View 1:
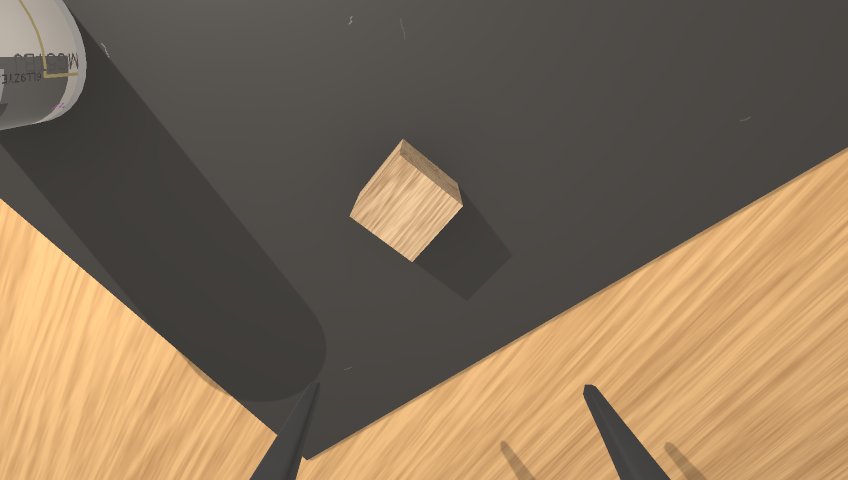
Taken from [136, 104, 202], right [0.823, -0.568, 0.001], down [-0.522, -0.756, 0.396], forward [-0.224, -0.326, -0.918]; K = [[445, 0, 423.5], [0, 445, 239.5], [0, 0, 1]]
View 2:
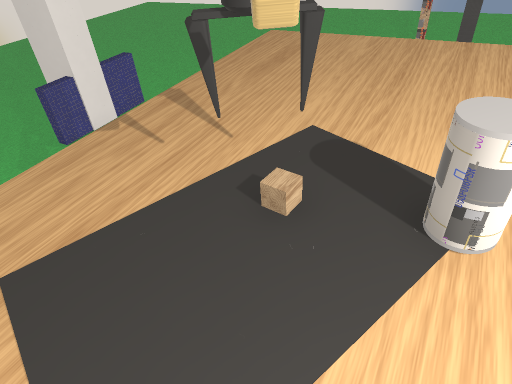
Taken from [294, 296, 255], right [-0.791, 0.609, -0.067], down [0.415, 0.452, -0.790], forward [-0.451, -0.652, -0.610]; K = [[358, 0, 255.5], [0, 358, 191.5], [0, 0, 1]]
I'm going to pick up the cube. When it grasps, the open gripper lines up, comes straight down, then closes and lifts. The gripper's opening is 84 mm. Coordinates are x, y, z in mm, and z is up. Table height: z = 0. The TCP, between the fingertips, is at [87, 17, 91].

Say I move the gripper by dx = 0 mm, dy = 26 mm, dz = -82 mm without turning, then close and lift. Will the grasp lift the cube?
No

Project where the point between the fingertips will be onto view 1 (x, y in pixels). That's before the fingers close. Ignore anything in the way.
[411, 230]

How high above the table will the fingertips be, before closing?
8 mm
